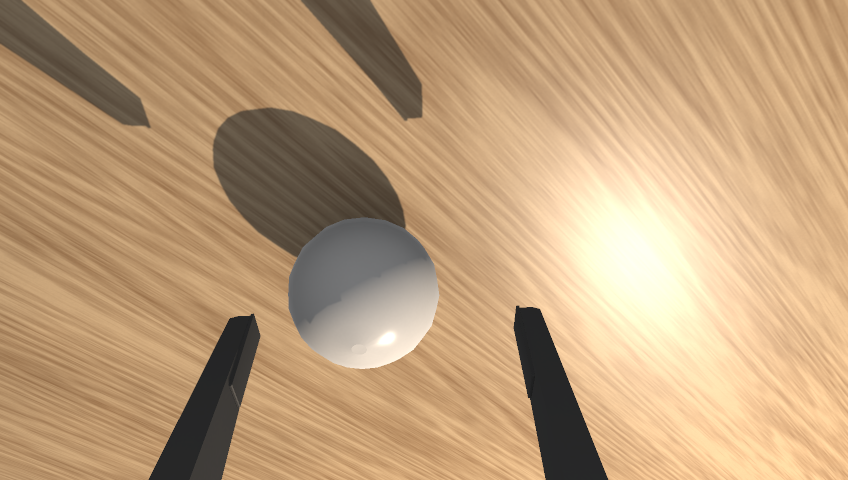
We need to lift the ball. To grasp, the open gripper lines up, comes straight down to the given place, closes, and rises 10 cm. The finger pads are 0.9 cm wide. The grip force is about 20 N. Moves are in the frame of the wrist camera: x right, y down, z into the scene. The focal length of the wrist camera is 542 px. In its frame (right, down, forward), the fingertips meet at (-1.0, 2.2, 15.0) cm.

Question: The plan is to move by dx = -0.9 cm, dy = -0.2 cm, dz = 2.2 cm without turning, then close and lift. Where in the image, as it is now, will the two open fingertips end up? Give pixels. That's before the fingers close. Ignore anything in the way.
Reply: (251, 308) and (475, 301)

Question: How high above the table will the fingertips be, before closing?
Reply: 2.8 cm

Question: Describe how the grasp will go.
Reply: It's held firmly, and lifts cleanly.

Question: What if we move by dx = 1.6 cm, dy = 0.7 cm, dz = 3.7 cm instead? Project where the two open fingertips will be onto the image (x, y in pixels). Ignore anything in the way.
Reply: (337, 329) and (542, 323)

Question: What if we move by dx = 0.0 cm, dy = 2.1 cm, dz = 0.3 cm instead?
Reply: (260, 398) and (512, 390)

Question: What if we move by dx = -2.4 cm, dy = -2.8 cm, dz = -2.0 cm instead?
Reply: (132, 220) and (429, 211)

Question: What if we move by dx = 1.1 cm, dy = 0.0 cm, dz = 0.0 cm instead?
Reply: (296, 324) and (553, 316)

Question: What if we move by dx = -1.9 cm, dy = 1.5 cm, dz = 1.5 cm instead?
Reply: (211, 368) and (445, 360)

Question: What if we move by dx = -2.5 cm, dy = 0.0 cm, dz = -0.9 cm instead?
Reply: (151, 330) and (425, 321)

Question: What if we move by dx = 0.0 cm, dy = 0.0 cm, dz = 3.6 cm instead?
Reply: (289, 308) and (497, 301)
